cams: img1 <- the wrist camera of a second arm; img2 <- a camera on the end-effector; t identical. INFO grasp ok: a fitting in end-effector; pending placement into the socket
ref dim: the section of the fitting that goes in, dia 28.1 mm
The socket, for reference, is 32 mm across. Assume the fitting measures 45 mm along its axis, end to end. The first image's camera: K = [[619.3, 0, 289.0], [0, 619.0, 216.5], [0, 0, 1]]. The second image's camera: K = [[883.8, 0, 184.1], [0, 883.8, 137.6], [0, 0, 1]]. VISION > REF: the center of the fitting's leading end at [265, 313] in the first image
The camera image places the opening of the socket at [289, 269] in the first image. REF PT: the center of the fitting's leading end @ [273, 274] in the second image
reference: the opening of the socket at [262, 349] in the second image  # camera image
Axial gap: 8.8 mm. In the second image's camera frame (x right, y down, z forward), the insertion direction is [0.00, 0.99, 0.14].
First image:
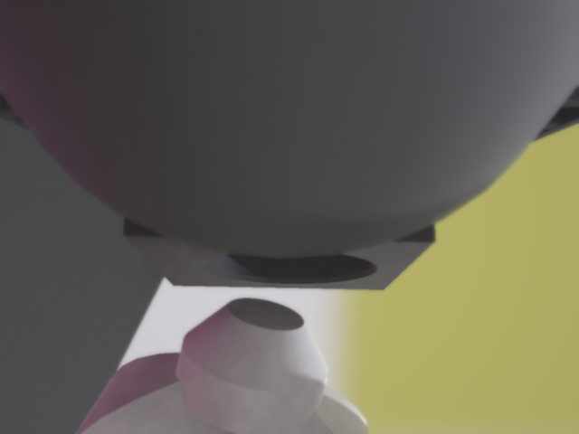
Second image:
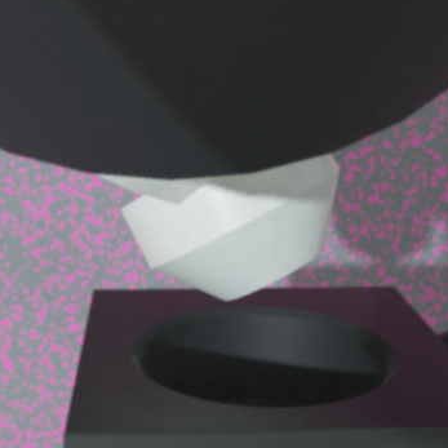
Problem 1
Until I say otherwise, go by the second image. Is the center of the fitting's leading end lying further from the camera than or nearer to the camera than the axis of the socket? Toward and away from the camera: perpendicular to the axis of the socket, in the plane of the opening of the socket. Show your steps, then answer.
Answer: The second image: leading end at [273, 274], socket at [262, 349]
The first image: leading end at [265, 313], socket at [289, 269]
Let g be the gap along the axis, d the offset away from the second image's camera, and s the offset to the right in the second image
s ≈ 1.3 mm
In the second image it looks 9.8 mm out along the axis: 0.93 g + 0.36 d = 9.8
In the first image it looks -4.2 mm across the axis (right is positive): -0.99 d + 0.15 s = -4.2
Solving: g = 8.8 mm, d = 4.4 mm
Final answer: further
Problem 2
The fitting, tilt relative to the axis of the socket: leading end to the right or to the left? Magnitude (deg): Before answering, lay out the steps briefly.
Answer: Leading end at [273, 274]
10 mm back along its center line: [238, 206]
If it were straight, that would be at [274, 199]
The difference has a component of 36.5 px to the left
At about 7.61 px/mm, that's 36.5 / 7.61 = 4.8 mm
Its tail end leans asin(4.8 / 10) = 29° that way, so its leading end points to the right
Final answer: right, 29 deg
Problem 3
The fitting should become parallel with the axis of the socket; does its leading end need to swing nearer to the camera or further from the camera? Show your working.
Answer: If it were straight, the fitting would be seen about 73° from end-on
It's seen about 83° from end-on
Its tail end leans 83 - 73 = 10° further from the camera, so its leading end points nearer to the camera
Final answer: further
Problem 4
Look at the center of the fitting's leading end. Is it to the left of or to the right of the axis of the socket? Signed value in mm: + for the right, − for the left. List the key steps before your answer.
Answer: Leading end at [273, 274], socket at [262, 349]
Gap along the axis ≈ 8.8 mm
Pushed straight in, it lands at [272, 337]
Its miss has a component of 9.8 px to the right
Scale that way ≈ 7.66 px/mm
Offset = 9.8 / 7.66 = 1.3 mm
Final answer: 1.3
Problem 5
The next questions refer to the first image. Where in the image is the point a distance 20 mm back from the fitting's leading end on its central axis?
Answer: [242, 408]
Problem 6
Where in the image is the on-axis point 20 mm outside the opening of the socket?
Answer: [287, 376]
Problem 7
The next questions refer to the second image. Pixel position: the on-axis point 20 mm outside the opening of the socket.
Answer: [264, 197]
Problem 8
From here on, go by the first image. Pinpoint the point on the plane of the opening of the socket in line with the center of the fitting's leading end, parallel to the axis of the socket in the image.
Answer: [267, 267]
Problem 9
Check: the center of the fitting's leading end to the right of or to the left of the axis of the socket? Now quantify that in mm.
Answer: left, 4.3 mm
